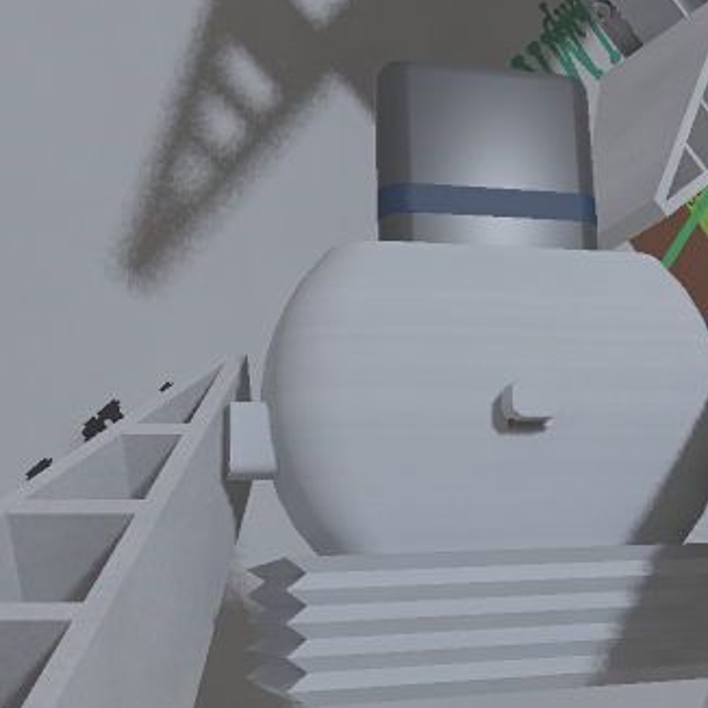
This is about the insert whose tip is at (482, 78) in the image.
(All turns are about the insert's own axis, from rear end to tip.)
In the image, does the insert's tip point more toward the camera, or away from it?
Away

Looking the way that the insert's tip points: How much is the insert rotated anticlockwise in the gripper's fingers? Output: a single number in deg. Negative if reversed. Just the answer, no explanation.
-18

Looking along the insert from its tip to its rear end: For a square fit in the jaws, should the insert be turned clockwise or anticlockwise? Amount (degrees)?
18° clockwise
